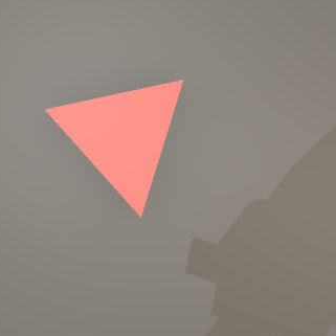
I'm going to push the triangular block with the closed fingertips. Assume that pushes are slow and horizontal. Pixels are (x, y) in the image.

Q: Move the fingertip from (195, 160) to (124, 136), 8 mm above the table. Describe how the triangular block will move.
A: It slides along with almost no turn.
